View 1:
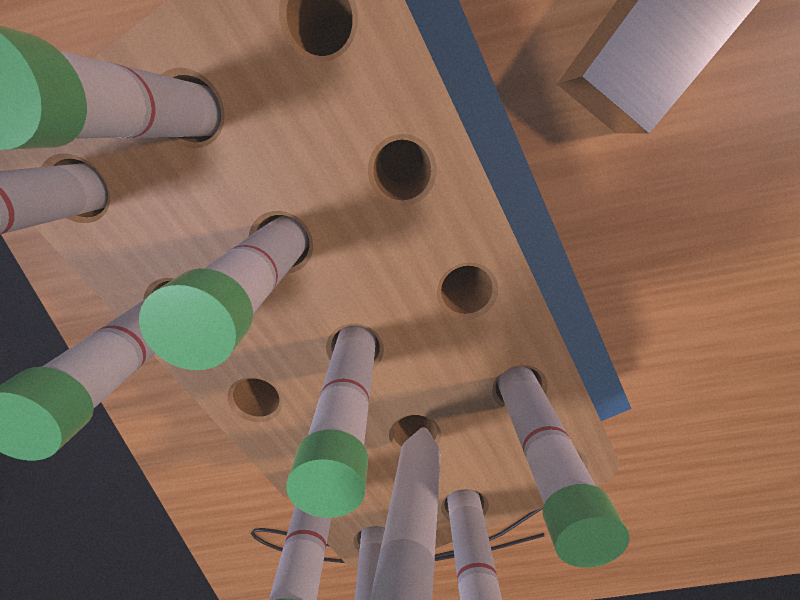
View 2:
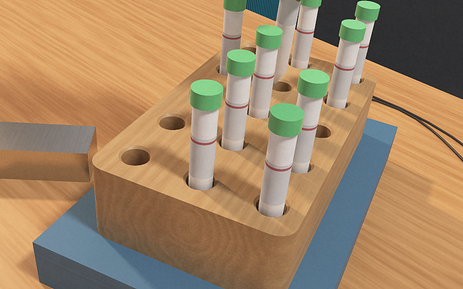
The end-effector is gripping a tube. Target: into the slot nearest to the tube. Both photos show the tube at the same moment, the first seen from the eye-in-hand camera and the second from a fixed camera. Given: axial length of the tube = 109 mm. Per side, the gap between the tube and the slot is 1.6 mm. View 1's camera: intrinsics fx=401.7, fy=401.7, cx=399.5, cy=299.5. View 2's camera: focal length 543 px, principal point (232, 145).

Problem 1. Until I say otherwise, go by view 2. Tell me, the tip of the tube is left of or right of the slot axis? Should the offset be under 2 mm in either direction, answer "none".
Left

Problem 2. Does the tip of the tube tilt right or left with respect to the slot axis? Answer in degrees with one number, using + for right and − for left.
-2

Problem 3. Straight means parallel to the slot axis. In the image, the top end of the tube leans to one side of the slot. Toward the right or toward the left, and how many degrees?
Toward the right, 2°

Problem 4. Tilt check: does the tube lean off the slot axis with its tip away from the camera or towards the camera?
Away

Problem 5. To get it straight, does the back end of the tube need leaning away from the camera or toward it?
Away from the camera

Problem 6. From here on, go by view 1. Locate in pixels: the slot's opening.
(415, 435)

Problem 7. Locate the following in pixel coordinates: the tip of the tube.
(423, 431)

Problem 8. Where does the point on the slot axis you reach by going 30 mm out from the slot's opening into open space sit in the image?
(418, 500)

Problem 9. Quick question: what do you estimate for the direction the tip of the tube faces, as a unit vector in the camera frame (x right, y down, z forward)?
[0.14, -0.30, 0.94]

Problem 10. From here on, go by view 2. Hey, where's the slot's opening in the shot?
(280, 85)

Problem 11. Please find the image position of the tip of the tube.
(274, 82)

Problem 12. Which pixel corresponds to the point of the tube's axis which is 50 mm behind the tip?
(285, 25)

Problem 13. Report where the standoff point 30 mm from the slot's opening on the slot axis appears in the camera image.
(286, 48)

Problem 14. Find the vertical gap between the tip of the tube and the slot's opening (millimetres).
2.0 mm

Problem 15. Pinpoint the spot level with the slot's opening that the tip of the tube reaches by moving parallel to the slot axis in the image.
(274, 84)

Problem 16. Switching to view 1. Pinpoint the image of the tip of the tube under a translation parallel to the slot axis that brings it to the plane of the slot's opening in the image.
(423, 427)
